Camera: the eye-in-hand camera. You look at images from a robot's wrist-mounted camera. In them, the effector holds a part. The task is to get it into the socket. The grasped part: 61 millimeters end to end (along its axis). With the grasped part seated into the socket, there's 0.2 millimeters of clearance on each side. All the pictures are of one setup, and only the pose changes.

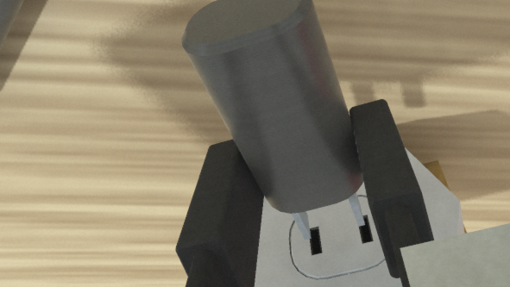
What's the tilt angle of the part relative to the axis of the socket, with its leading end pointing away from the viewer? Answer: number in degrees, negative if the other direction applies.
0

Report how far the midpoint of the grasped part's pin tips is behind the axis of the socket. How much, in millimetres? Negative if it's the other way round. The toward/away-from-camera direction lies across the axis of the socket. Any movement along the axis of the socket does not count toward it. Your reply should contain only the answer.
-2.3

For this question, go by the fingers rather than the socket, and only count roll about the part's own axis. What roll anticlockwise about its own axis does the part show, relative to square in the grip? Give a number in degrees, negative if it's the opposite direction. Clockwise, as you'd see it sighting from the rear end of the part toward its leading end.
1
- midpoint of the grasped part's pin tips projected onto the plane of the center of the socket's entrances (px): (342, 242)
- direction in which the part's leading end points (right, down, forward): [0.30, 0.73, 0.61]
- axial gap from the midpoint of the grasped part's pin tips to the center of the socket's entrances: 9.5 mm

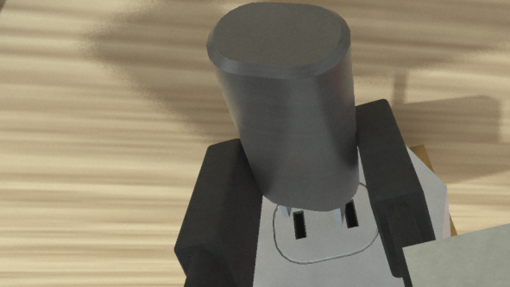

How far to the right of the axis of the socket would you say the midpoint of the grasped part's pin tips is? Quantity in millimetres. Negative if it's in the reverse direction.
-1.4

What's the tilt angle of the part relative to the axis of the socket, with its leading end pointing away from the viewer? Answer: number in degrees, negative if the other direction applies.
8

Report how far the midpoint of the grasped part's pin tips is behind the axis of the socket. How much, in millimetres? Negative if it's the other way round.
0.9

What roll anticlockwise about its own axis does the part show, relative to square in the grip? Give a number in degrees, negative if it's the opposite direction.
-20
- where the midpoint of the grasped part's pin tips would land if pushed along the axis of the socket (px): (318, 218)
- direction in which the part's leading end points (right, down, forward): [0.15, 0.64, 0.75]
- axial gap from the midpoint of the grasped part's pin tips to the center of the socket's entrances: 3.9 mm

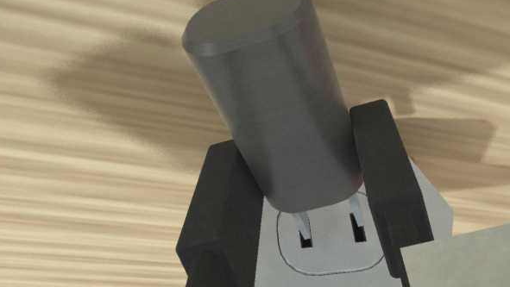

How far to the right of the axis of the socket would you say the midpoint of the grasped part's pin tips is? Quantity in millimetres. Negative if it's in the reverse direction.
0.2

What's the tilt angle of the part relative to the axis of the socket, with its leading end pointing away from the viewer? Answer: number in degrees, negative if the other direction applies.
-5

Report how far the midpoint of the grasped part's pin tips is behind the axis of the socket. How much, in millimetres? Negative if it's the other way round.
0.0

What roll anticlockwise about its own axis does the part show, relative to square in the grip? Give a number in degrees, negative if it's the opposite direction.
0
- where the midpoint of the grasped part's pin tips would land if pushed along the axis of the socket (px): (332, 229)
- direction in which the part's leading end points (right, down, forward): [0.30, 0.73, 0.61]
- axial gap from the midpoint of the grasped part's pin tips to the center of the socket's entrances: 4.2 mm

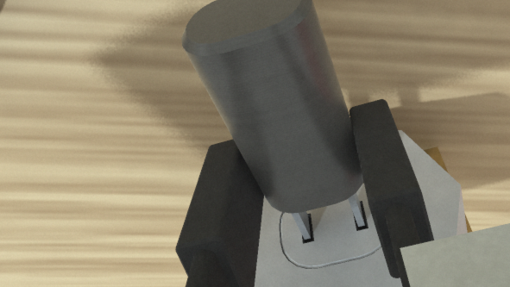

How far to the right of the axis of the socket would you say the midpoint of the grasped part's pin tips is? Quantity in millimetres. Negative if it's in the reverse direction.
0.0

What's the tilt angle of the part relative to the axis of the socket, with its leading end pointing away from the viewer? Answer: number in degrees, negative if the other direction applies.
0

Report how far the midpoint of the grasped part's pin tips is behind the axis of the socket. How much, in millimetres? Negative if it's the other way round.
0.0

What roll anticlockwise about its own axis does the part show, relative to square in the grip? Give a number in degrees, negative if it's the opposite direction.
0
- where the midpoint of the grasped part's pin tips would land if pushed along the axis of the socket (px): (333, 221)
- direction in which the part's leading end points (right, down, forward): [0.30, 0.73, 0.61]
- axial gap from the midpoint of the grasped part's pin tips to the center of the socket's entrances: 0.2 mm

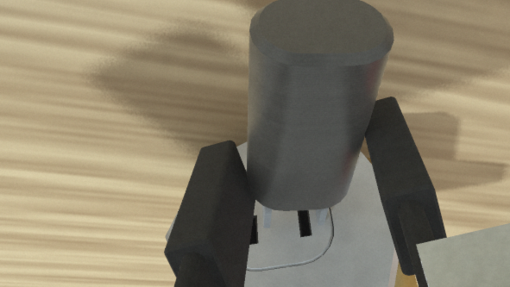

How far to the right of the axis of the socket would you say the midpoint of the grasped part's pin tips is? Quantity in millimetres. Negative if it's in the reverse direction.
4.0

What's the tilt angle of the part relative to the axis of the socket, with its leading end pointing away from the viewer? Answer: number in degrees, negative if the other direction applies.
6

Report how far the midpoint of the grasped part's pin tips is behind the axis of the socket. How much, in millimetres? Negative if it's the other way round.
0.8

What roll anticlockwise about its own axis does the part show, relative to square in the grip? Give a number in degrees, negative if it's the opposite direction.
-2
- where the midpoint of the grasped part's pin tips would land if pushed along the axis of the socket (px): (293, 218)
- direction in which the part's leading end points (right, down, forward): [-0.06, 0.68, 0.73]
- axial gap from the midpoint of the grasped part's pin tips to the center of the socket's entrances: 1.7 mm

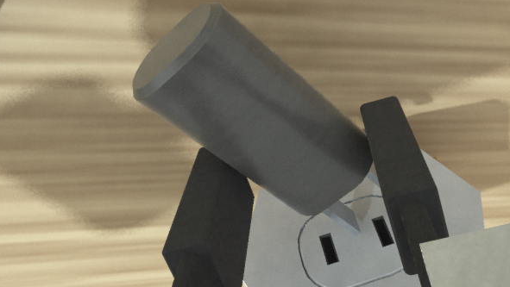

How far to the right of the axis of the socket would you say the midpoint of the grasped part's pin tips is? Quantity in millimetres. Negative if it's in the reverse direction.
6.5

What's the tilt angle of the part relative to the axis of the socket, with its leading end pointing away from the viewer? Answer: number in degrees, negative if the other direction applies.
-3

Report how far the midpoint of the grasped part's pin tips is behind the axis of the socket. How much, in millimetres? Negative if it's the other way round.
4.1

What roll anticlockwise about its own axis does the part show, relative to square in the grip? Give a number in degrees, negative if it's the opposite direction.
6
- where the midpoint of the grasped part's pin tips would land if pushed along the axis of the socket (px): (379, 217)
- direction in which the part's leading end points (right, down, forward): [0.67, 0.58, 0.47]
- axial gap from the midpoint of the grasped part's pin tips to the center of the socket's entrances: 3.4 mm
